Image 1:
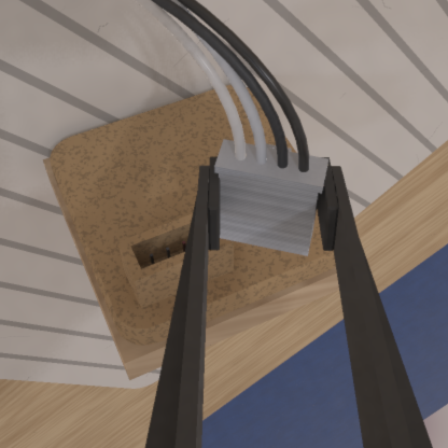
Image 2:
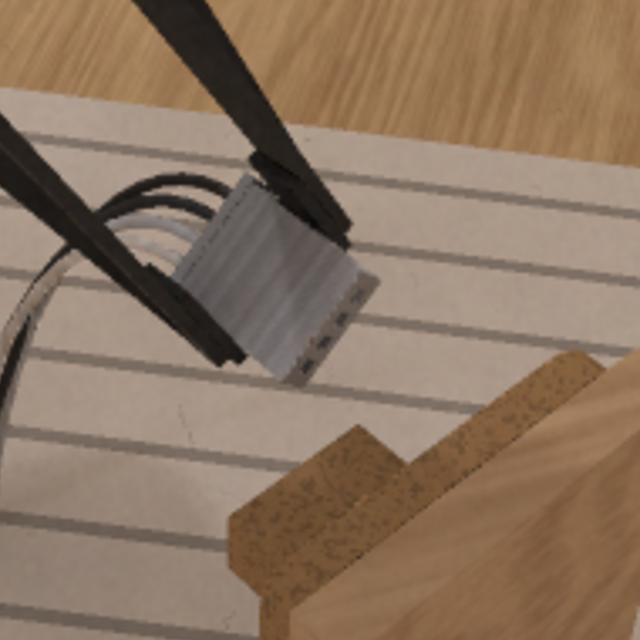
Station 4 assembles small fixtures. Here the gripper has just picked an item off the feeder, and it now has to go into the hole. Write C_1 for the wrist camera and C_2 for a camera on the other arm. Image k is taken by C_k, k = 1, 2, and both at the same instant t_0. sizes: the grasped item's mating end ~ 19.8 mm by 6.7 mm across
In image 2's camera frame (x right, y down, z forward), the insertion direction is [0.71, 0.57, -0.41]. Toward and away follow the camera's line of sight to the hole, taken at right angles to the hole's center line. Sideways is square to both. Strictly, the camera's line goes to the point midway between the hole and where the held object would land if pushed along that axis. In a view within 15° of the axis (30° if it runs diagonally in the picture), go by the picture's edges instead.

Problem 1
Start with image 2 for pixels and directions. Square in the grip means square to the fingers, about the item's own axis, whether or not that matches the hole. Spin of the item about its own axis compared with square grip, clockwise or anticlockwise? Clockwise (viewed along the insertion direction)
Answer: Clockwise
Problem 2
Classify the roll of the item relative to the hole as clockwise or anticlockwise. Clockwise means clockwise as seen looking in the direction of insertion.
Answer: Clockwise
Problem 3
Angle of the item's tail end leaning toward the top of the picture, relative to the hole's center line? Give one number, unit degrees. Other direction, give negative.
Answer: 0.3
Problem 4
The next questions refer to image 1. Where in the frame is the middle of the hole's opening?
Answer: (175, 242)
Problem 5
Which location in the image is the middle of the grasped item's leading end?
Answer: (266, 235)
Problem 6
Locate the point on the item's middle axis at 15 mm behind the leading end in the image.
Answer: (269, 195)
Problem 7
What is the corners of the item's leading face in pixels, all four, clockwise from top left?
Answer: (227, 214), (312, 232), (307, 256), (219, 238)
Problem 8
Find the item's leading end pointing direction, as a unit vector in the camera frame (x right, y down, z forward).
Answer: [-0.02, 0.61, 0.79]
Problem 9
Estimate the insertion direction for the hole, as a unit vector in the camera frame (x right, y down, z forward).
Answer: [-0.01, 0.61, 0.79]
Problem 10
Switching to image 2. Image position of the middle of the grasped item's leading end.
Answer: (332, 331)
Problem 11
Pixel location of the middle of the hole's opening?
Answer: (293, 495)
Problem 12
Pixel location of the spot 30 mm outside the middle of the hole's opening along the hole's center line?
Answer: (156, 377)
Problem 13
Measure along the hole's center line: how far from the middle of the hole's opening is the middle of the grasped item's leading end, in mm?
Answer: 10.5 mm
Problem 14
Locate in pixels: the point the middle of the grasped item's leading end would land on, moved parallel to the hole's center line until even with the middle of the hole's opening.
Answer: (383, 371)
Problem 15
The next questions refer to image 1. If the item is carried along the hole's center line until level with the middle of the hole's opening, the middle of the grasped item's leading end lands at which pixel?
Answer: (264, 260)
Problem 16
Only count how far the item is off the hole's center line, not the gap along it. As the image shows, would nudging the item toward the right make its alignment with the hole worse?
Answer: Yes
